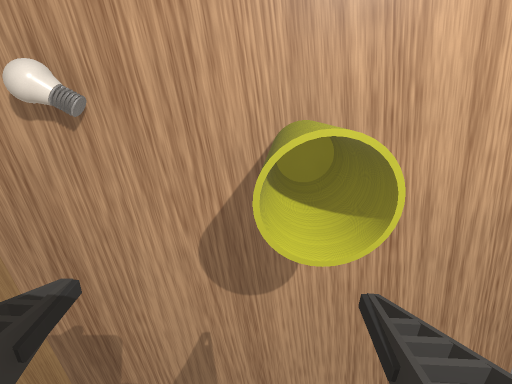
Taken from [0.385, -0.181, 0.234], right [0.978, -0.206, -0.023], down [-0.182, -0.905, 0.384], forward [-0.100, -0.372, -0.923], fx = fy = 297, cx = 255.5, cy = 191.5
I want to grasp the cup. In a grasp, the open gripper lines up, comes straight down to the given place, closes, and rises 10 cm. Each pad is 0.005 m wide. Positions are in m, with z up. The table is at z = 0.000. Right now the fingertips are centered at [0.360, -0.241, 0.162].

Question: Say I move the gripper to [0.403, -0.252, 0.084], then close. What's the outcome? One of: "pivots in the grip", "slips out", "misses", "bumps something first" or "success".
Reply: success
